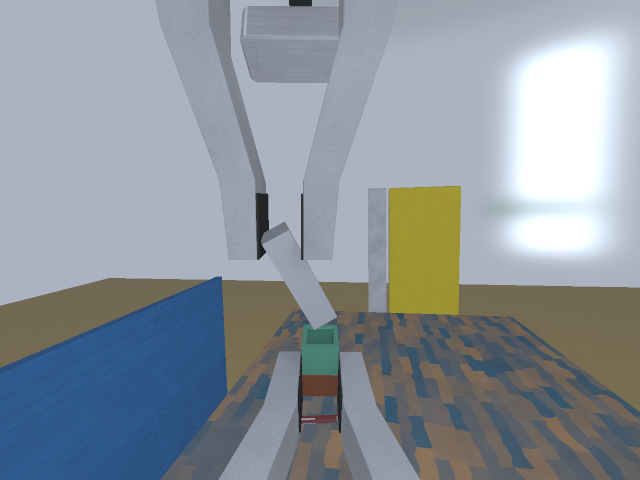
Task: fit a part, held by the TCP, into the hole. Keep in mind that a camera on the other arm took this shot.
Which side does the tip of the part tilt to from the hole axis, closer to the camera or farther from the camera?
Farther
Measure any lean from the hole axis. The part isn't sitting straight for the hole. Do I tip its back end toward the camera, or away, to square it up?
Away
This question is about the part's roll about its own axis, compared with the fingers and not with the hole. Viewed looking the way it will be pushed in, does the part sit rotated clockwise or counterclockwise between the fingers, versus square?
counterclockwise
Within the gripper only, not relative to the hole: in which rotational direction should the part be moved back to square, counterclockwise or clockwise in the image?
Clockwise
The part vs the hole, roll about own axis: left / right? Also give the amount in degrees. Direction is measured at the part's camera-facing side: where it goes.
Right, 14°
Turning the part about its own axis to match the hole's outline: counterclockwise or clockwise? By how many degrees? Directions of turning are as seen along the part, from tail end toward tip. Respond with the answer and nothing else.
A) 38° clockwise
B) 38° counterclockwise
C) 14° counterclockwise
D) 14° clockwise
D
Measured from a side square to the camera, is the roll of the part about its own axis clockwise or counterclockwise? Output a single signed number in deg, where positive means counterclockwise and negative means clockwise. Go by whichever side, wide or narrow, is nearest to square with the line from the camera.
-4
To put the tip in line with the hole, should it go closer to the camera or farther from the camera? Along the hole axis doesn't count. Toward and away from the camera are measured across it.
Farther
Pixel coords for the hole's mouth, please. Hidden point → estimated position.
[320, 335]
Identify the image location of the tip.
[322, 316]
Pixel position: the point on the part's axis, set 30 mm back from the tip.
[285, 252]
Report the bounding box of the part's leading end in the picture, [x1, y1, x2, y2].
[308, 303, 337, 330]
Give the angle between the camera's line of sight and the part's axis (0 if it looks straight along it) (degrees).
54°
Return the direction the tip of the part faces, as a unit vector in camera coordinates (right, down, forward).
[0.42, 0.81, 0.41]
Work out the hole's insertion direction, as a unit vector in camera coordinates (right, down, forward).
[0.00, 0.95, 0.32]
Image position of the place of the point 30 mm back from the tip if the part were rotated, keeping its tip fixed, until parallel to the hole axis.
[323, 240]
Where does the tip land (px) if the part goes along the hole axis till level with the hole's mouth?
[322, 338]
